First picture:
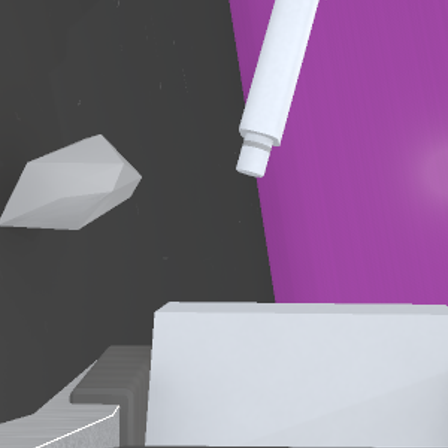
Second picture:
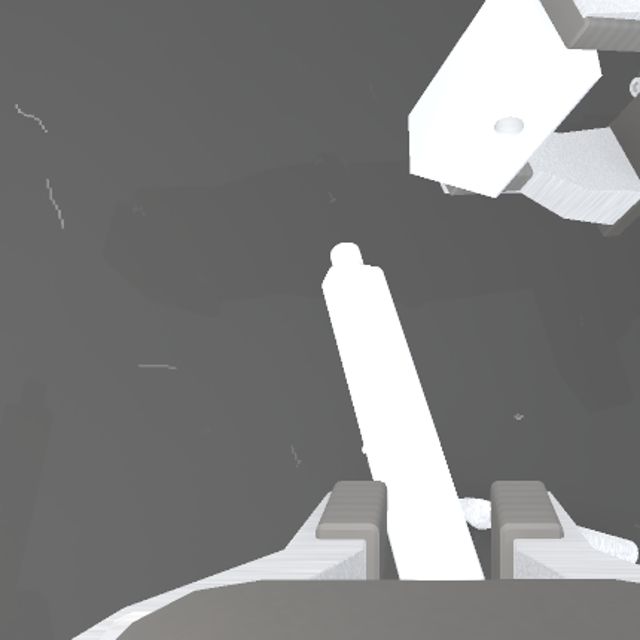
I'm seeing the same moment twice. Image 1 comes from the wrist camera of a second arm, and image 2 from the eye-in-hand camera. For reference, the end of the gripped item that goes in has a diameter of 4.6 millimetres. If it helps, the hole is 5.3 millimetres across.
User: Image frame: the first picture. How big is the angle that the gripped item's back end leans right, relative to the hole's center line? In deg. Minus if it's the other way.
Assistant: 14
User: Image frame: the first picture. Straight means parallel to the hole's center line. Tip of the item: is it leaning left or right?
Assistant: Left.
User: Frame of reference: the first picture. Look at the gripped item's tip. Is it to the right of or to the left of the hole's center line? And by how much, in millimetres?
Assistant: left, 11 mm
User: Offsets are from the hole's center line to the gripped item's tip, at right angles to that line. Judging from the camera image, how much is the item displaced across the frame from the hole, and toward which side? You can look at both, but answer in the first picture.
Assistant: 11 mm toward the left
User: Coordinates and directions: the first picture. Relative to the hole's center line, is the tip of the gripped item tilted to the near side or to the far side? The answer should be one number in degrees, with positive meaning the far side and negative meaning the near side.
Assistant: 9
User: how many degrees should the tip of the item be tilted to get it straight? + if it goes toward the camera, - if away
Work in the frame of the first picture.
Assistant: +9°
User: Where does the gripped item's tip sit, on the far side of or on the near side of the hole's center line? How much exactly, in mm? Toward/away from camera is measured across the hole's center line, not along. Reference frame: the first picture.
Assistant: far side, 26 mm
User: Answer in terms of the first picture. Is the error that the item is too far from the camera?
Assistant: Yes
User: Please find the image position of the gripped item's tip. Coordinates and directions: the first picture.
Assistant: (249, 173)
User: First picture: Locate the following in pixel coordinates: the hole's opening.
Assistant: (321, 313)
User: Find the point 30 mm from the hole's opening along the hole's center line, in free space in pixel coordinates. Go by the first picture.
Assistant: (322, 92)
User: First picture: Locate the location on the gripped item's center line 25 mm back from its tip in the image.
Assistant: (289, 30)
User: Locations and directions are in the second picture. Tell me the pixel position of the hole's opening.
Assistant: (509, 127)
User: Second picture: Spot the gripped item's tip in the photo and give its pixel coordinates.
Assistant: (344, 252)
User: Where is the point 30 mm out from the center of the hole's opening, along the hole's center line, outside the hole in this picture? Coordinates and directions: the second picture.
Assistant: (525, 270)
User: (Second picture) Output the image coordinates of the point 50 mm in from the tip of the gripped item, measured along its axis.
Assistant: (430, 541)
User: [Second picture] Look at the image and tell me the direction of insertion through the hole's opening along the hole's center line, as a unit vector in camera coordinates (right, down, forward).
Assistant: [-0.04, -0.81, 0.59]
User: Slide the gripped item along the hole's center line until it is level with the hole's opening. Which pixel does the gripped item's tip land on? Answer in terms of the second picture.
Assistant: (347, 127)
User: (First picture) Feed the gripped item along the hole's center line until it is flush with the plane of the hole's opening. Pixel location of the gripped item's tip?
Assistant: (243, 341)
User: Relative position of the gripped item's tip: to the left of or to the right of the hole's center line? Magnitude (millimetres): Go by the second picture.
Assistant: left, 28 mm
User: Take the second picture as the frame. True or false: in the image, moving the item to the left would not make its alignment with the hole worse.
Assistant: False
